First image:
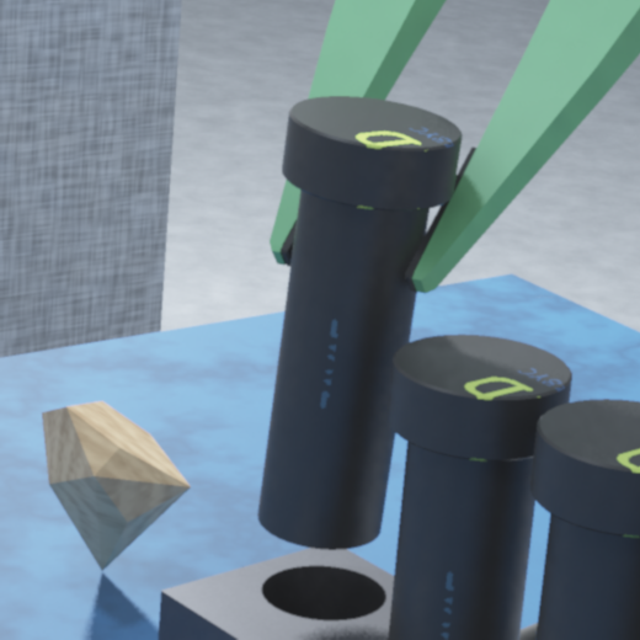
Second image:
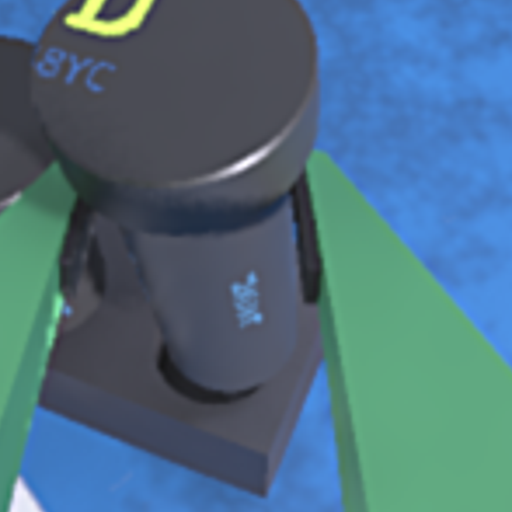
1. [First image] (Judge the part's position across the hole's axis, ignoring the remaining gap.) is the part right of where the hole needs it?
no

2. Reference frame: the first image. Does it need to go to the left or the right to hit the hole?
right

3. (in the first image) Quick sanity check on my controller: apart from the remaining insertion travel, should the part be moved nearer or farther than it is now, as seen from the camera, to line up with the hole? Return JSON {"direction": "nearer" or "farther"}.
{"direction": "nearer"}

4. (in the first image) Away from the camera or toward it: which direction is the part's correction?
Toward the camera.

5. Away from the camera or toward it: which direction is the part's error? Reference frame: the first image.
Away from the camera.

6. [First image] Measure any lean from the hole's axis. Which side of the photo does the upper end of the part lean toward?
The right.

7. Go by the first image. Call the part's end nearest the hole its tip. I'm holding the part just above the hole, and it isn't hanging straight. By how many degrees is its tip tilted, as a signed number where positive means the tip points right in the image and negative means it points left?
-3°

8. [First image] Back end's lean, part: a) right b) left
a
